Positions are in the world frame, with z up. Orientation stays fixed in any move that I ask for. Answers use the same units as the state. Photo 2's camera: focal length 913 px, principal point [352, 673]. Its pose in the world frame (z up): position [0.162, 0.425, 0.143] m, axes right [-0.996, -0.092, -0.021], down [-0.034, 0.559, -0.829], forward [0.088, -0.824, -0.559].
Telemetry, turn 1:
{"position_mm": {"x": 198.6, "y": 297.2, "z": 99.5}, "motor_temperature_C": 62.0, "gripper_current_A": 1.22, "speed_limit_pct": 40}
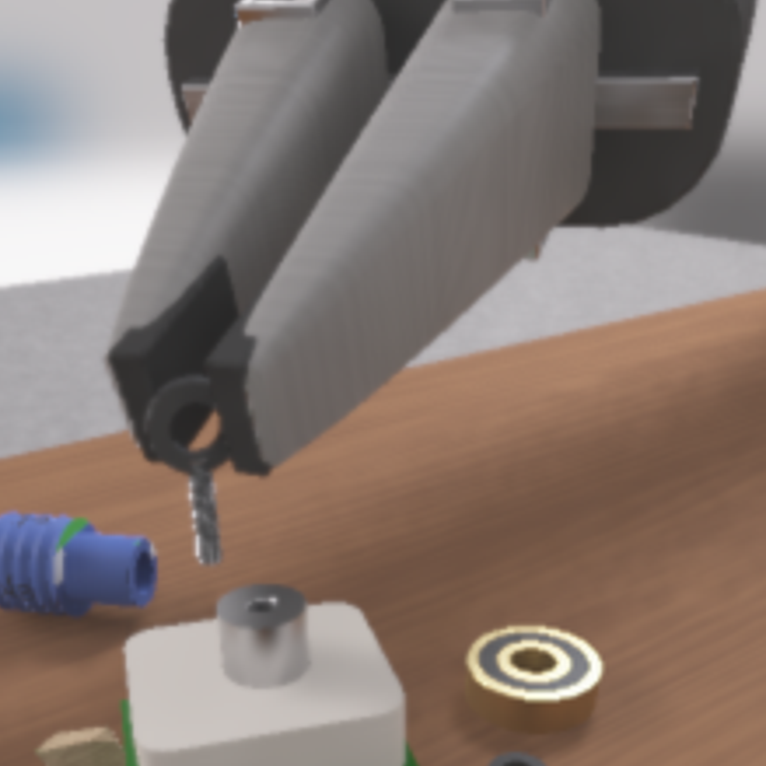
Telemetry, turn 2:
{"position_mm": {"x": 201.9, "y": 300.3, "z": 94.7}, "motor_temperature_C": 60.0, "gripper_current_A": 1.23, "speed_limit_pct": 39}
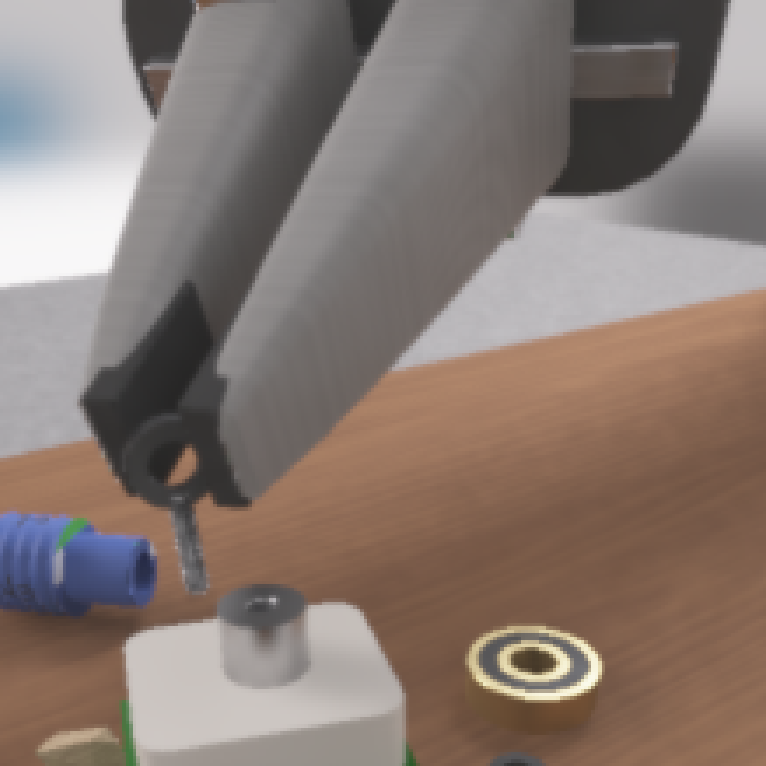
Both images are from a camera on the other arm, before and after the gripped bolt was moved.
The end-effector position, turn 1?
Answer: {"x": 198.6, "y": 297.2, "z": 99.5}

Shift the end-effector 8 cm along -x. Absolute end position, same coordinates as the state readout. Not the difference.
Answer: {"x": 121.9, "y": 300.3, "z": 94.7}
